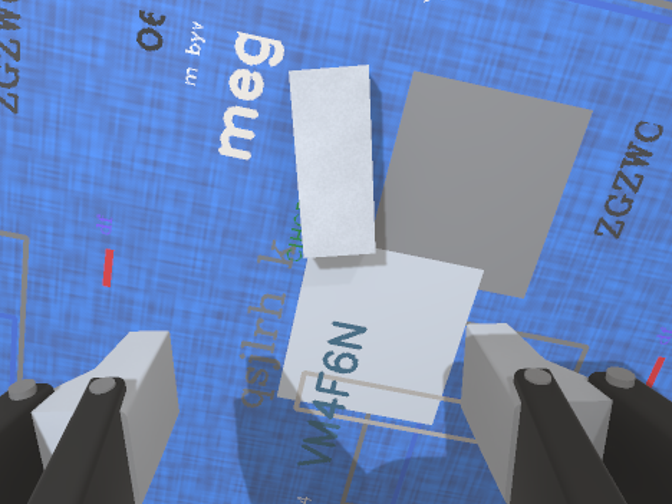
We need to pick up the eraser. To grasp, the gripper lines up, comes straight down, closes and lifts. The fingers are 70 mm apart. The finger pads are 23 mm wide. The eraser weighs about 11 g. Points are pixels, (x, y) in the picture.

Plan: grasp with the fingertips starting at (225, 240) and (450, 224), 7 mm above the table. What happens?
It's held firmly, and lifts cleanly.
